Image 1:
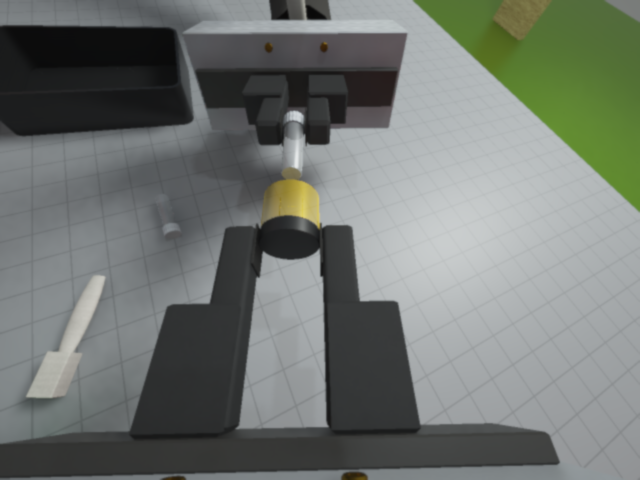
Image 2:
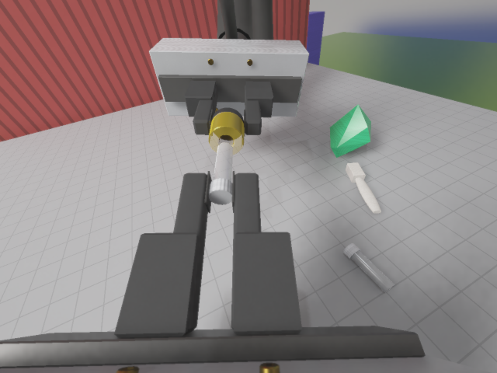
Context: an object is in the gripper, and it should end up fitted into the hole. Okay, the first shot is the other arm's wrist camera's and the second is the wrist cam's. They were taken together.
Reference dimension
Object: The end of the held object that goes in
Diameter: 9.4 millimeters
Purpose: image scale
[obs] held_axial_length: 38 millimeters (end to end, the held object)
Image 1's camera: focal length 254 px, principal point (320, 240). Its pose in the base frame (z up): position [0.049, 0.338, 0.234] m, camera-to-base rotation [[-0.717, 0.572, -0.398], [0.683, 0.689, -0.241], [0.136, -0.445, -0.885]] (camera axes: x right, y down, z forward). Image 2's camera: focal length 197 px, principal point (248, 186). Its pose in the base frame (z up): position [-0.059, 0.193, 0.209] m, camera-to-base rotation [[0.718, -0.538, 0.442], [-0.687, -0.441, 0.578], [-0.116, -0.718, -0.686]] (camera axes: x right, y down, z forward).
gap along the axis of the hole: 11.0 mm
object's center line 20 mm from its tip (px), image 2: (223, 171)
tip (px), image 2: (225, 148)
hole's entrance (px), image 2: (226, 142)

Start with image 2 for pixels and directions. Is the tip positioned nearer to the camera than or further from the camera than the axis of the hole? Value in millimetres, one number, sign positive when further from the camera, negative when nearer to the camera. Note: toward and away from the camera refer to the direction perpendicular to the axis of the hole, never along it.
-3.4

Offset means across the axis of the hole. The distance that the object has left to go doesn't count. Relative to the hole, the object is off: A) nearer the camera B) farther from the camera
A
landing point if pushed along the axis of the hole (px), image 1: (290, 193)
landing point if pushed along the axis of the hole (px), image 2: (226, 137)
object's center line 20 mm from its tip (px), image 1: (293, 144)
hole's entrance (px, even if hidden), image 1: (291, 198)

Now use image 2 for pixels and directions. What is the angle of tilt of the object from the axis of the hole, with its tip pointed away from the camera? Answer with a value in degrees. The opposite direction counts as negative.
0
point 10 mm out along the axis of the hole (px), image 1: (292, 181)
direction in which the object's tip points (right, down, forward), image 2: [-0.02, -0.75, 0.66]
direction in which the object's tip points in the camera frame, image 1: [0.02, 0.85, -0.52]
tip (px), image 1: (291, 174)

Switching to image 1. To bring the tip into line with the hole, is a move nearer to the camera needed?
no
